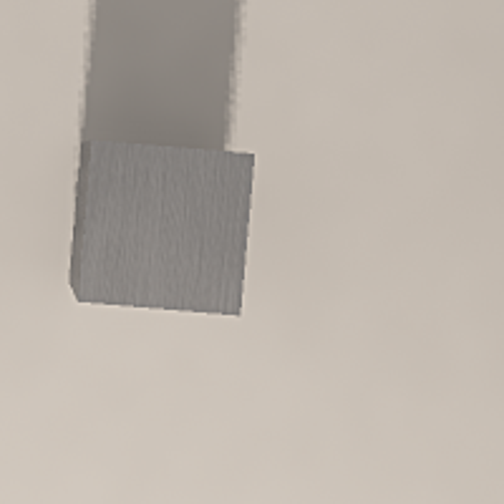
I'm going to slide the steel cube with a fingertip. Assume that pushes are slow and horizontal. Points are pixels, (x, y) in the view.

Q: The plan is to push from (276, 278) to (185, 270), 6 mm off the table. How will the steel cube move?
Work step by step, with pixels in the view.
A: In the view, it goes mostly left.
The center of mass is at (154, 223). Projected to the push's height, it's at (147, 219).
The push's line passes below the center of mass.
Pushing left, below the center of mass, turns it clockwise.
Answer: It slides, and turns clockwise by about 25° (seen from above).
